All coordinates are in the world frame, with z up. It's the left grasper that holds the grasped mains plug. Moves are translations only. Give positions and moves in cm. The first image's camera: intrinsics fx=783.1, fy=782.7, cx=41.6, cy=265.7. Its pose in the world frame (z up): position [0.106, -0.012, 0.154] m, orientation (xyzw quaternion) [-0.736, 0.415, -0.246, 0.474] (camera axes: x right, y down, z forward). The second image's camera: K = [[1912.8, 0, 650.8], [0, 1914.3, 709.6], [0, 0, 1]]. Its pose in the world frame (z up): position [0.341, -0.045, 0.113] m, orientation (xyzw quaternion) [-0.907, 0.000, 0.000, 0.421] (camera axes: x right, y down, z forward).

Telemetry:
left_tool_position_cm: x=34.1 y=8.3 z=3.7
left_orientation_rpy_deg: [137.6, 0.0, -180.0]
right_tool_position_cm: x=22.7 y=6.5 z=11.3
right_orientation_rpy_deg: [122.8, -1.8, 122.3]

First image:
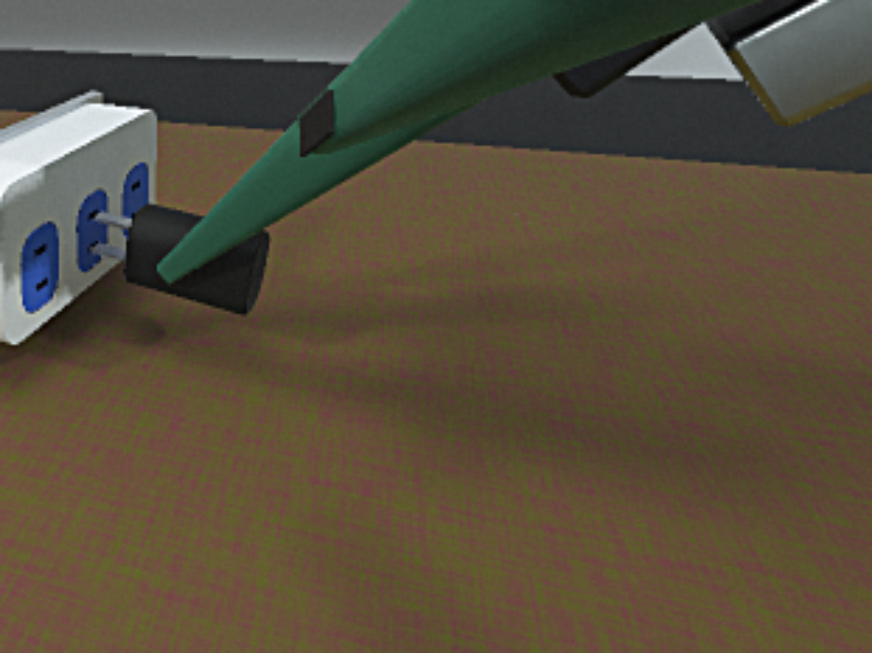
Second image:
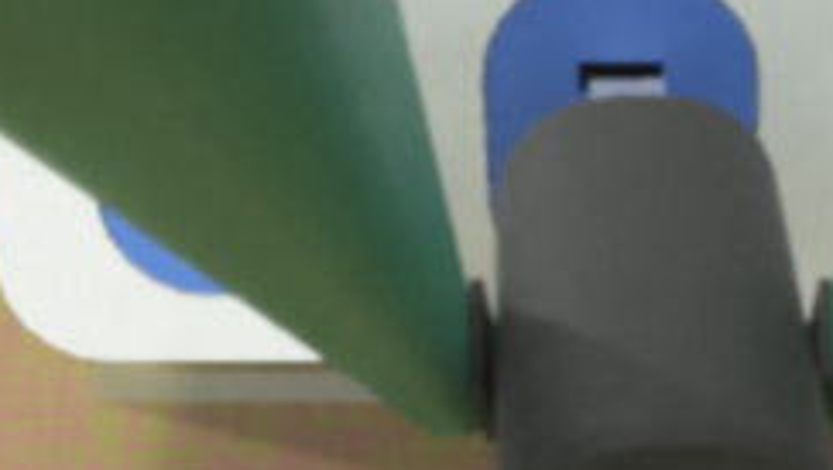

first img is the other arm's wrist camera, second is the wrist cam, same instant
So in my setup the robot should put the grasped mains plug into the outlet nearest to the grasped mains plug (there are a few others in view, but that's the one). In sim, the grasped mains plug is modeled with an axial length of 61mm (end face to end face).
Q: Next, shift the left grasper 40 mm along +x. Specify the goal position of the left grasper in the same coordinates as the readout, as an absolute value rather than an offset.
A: x=38.1 y=8.3 z=3.7

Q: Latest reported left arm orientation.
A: [137.6, 0.0, -180.0]
